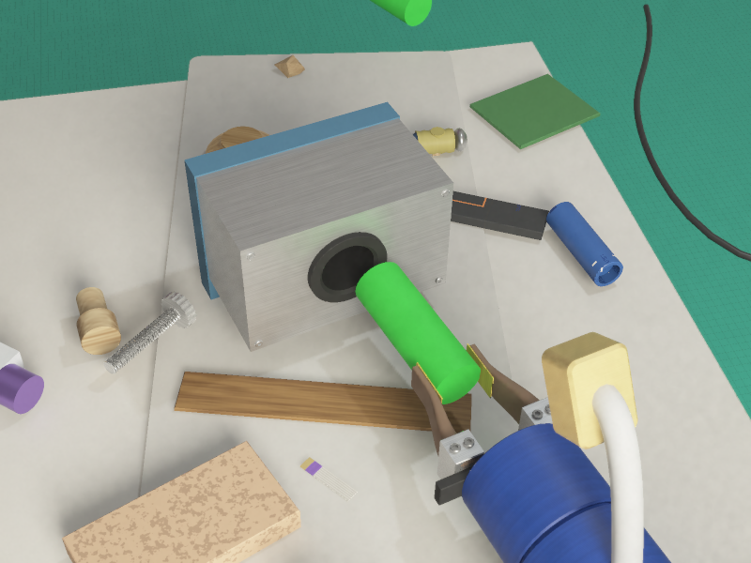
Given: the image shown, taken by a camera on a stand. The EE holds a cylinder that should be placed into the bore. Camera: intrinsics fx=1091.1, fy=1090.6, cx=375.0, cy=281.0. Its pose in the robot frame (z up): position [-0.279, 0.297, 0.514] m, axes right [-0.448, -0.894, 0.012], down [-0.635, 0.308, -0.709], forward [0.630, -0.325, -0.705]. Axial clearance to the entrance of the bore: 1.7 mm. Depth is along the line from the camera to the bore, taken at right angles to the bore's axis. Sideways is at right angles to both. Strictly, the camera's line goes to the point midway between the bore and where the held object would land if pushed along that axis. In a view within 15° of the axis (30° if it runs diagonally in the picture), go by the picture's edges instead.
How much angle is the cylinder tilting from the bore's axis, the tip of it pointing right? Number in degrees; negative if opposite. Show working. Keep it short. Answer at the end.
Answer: Tip at (378, 281)
50 mm back along its center line: (422, 338)
If it were straight, that would be at (417, 336)
The difference has a component of 3.1 px right
At about 1.73 px/mm, that's 3.1 / 1.73 = 1.8 mm
Its back end leans asin(1.8 / 50) = 2° that way, so its tip points left
Final answer: -2
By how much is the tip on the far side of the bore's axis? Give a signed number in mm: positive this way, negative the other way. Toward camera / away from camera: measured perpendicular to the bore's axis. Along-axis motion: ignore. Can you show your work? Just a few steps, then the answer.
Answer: Tip at (378, 281), bore at (349, 270)
Gap along the axis ≈ 1.7 mm
Pushed straight in, it lands at (376, 279)
Its miss has a component of 23.4 px away from the camera
Scale that way ≈ 1.07 px/mm
Offset = 23.4 / 1.07 = 21.9 mm
Final answer: +21.9
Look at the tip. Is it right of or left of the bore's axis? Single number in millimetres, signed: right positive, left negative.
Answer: +10.1
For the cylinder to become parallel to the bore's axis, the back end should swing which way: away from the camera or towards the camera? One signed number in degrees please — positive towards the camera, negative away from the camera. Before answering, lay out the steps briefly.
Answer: If it were straight, the cylinder would be seen about 51° from end-on
It's seen about 56° from end-on
Its back end leans 56 - 51 = 5° away from the camera, so its tip points towards the camera
Final answer: +5
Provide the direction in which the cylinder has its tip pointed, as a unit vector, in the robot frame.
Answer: [1.00, 0.07, 0.07]
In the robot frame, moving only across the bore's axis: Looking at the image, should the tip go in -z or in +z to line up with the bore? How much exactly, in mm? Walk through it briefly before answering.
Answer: Move right ≈ -10.1 mm, along [0.00, -0.91, 0.41]
Move away from the camera ≈ -21.9 mm, along [0.00, -0.41, -0.91]
z: -10.1 × 0.41 + -21.9 × -0.91 = 15.8 mm
Final answer: 15.8 mm +z
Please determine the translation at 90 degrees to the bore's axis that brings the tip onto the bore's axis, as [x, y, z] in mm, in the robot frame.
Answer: [0.0, 18.2, 15.8]
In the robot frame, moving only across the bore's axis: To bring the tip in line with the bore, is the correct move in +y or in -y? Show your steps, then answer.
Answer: Move right ≈ -10.1 mm, along [0.00, -0.91, 0.41]
Move away from the camera ≈ -21.9 mm, along [0.00, -0.41, -0.91]
y: -10.1 × -0.91 + -21.9 × -0.41 = 18.2 mm
Final answer: +y
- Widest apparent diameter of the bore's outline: 57 px
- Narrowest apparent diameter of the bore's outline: 37 px
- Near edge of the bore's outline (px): (338, 255)
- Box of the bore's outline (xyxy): [323, 247, 375, 292]
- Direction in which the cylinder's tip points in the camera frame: [-0.51, -0.66, 0.56]
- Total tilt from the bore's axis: 6°
